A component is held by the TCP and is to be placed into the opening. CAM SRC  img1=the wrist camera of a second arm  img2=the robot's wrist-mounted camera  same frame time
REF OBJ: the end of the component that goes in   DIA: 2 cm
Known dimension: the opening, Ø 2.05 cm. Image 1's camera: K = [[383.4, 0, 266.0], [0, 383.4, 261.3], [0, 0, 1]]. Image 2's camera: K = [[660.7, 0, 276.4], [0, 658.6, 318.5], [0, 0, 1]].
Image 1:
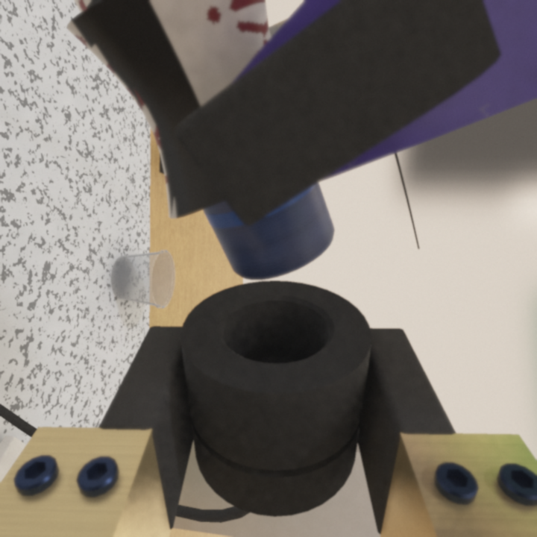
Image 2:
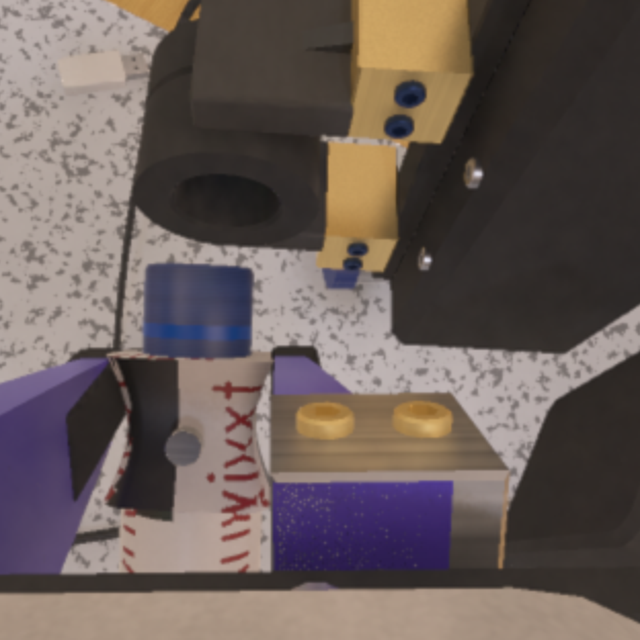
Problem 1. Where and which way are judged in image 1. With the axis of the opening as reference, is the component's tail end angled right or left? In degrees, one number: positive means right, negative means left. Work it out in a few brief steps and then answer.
Leading end at (283, 250)
30 mm back along its center line: (213, 83)
If it were straight, that would be at (286, 67)
The difference has a component of 72.4 px left
At about 6.6 px/mm, that's 72.4 / 6.6 = 11.0 mm
Its tail end leans asin(11.0 / 30) = 22° that way, so its leading end points right
=> -22
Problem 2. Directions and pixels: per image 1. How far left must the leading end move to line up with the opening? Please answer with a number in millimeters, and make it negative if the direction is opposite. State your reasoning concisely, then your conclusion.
Leading end at (283, 250), opening at (275, 324)
Gap along the axis ≈ 13.9 mm
Pushed straight in, it lands at (282, 313)
Its miss has a component of 7.0 px right
Scale that way ≈ 5.12 px/mm
Offset = 7.0 / 5.12 = 1.4 mm
=> 1.4
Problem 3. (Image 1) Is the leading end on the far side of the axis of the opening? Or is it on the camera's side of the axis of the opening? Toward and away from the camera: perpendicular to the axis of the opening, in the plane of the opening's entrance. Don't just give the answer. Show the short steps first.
Image 1: leading end at (283, 250), opening at (275, 324)
Image 2: leading end at (200, 266), opening at (226, 205)
Let g be the gap along the axis, d the offset away from image 1's camera, and s the offset to the right in image 1
s ≈ 1.4 mm
In image 1 it looks 13.6 mm out along the axis: 0.82 g + 0.57 d - 0.01 s = 13.6
In image 2 it looks -3.9 mm across the axis (right is positive): -1.0 d - 0.07 s = -3.9
Solving: g = 14.0 mm, d = 3.8 mm
=> Far side
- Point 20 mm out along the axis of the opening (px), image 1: (276, 225)
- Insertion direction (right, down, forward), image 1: [0.01, 0.90, 0.43]
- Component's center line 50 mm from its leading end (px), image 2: (191, 535)
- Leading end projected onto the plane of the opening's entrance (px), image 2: (206, 200)
